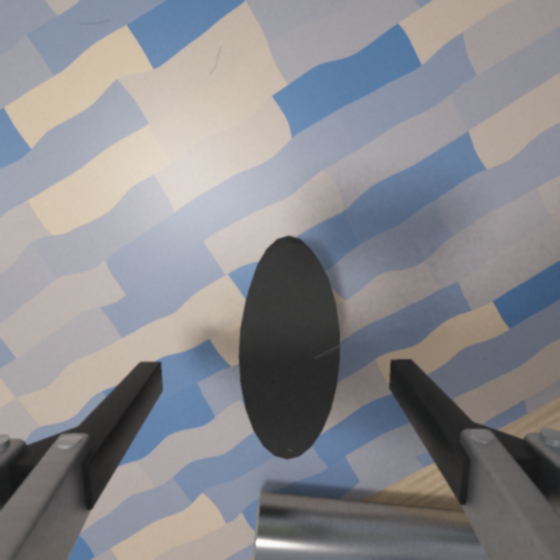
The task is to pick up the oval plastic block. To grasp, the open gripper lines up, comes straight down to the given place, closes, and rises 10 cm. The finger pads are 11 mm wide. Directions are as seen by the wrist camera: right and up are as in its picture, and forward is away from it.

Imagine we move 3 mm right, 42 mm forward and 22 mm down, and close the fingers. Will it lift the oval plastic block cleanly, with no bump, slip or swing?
Yes.

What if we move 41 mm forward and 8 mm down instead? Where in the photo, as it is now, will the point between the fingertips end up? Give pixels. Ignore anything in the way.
(277, 371)

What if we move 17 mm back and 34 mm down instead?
(275, 507)

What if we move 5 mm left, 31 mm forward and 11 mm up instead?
(265, 330)

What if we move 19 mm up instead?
(276, 319)

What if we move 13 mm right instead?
(315, 375)

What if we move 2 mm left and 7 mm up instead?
(270, 353)

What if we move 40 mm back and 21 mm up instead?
(274, 325)

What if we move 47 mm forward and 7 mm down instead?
(277, 366)
